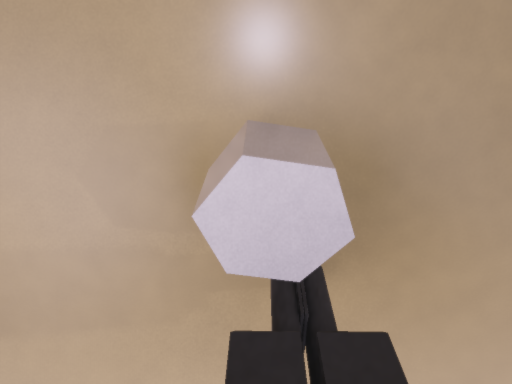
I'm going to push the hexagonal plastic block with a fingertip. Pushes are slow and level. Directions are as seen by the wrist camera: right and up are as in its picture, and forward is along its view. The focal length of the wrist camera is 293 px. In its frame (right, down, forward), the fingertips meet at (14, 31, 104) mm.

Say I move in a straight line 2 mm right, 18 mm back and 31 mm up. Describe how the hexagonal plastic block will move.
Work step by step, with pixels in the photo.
The push goes from (295, 278) to (309, 189).
In the photo, it goes mostly up.
The center of mass is at (273, 199). Projected to the push's height, it's at (272, 187).
The push's line passes right of the center of mass.
Pushing up, right of the center of mass, turns it counterclockwise.
Answer: It slides, and turns counterclockwise by about 35° (seen from above).
